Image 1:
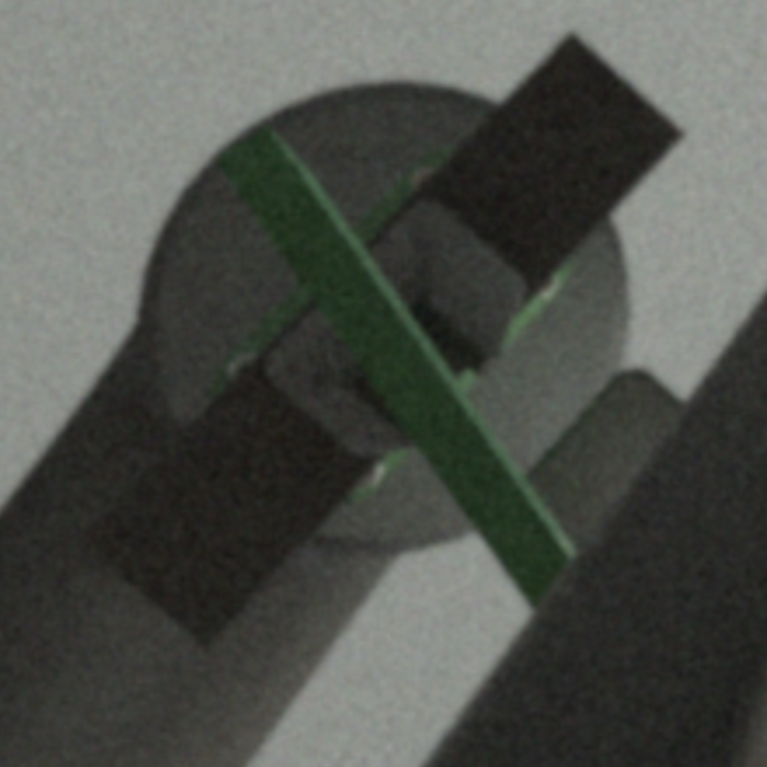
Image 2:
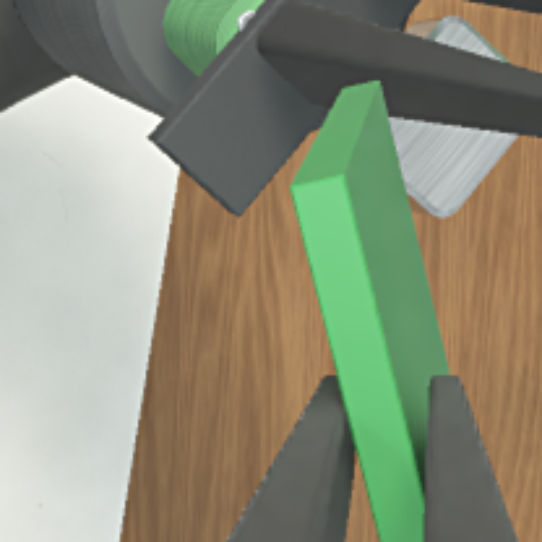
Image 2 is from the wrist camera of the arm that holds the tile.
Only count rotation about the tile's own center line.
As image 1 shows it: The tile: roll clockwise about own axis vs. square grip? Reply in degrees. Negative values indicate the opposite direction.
13.1
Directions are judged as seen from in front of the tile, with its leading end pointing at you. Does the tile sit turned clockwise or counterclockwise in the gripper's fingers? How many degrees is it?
13.1° clockwise
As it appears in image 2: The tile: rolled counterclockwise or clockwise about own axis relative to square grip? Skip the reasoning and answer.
counterclockwise
